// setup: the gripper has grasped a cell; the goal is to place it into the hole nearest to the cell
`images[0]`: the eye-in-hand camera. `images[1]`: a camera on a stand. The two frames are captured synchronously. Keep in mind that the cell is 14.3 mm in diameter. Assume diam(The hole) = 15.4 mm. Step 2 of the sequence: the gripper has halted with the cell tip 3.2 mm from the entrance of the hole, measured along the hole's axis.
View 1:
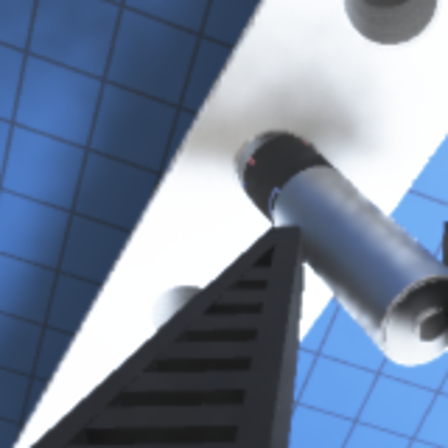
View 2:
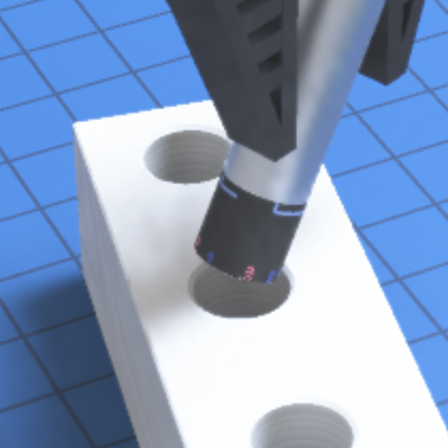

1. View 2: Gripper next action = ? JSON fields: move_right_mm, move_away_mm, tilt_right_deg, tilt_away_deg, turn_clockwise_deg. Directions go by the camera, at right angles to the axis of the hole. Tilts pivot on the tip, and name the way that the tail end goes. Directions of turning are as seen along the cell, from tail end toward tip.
{"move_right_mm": 0.8, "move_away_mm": -1.5, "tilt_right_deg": -22, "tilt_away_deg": -18, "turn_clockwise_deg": 0}
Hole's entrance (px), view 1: (279, 175)
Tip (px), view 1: (280, 173)
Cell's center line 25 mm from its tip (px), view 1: (344, 238)
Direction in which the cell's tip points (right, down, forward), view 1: [-0.46, -0.50, 0.73]
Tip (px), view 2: (235, 262)
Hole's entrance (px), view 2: (241, 284)
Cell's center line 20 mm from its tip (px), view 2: (279, 148)
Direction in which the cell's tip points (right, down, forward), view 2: [-0.35, 0.92, 0.19]
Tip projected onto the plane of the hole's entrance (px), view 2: (236, 278)
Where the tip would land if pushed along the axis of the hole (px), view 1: (282, 166)
